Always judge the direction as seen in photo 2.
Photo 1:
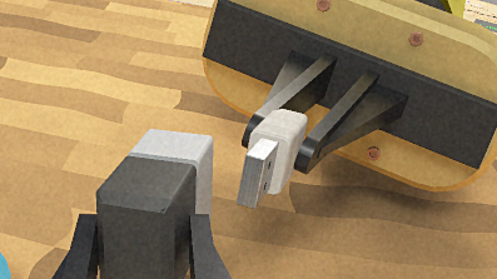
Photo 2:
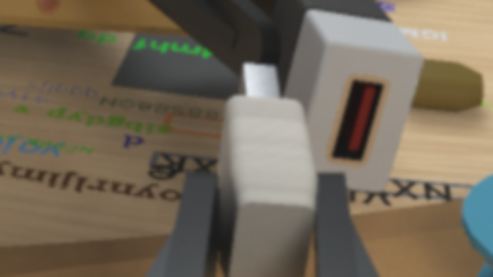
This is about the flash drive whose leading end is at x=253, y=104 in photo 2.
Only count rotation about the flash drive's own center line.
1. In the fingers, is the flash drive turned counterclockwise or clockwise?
Clockwise
